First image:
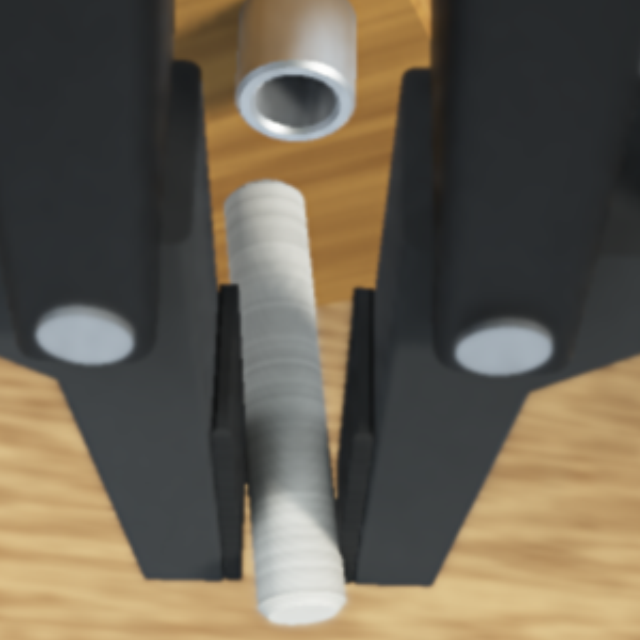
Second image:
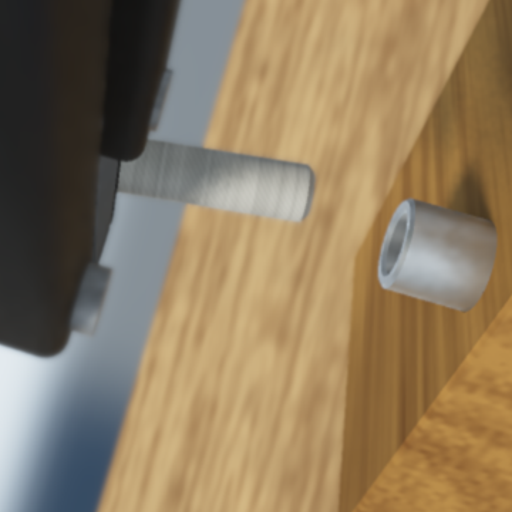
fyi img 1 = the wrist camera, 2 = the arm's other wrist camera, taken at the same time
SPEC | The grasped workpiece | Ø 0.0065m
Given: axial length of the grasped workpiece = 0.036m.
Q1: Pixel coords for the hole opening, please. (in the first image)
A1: [295, 105]
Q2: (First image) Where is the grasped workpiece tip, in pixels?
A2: [263, 197]
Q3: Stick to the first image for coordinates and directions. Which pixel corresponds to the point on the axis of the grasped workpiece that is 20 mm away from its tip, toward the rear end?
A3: [284, 420]
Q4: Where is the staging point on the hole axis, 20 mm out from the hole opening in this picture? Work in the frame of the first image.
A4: [289, 309]
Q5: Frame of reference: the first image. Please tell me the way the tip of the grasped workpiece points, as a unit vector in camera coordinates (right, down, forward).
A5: [-0.09, -0.94, 0.34]
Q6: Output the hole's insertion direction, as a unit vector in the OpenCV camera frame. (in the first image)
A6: [0.02, -0.92, 0.38]
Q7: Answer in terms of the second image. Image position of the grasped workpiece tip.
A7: [310, 194]
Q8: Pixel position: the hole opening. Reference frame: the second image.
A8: [393, 242]
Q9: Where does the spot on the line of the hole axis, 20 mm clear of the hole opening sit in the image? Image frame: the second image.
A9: [216, 191]
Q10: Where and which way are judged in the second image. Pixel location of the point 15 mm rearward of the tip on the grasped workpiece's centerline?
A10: [175, 172]
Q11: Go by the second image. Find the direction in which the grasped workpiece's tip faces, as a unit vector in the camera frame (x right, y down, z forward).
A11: [0.98, 0.16, -0.09]
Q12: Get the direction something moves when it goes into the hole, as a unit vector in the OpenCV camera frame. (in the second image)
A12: [0.96, 0.28, -0.09]
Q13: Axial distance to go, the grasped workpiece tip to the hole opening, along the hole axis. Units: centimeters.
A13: 1.0 cm
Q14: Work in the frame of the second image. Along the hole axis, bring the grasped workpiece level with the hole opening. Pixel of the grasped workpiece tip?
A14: [399, 220]
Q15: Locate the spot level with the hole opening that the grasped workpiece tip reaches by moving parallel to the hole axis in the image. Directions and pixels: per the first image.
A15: [266, 98]
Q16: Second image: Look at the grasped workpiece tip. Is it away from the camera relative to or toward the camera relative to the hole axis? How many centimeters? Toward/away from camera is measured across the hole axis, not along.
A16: 0.0 cm
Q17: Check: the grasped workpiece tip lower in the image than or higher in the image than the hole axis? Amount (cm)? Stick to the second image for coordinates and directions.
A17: higher, 0.3 cm
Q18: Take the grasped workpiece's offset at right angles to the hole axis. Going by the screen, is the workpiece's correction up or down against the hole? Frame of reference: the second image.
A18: The correction is down on the screen.
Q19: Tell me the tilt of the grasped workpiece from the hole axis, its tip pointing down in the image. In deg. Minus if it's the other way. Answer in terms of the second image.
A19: -7
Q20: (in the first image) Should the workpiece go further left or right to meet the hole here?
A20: right
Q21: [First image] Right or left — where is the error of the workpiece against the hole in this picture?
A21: Left
